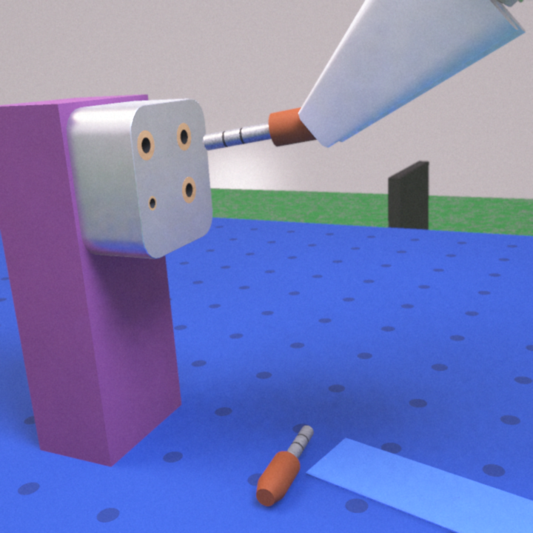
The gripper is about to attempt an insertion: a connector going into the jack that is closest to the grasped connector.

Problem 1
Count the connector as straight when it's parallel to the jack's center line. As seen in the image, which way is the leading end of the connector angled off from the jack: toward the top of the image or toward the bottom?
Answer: bottom
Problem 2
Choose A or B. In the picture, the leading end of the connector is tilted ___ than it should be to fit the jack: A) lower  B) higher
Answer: A
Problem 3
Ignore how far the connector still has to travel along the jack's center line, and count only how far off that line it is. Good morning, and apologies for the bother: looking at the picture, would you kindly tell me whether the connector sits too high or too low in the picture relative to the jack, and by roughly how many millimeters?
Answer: Too high, by 0.6 mm
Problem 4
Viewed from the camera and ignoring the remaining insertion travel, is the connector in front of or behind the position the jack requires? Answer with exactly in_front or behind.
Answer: behind
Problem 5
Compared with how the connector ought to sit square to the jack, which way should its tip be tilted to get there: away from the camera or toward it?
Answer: Away from the camera
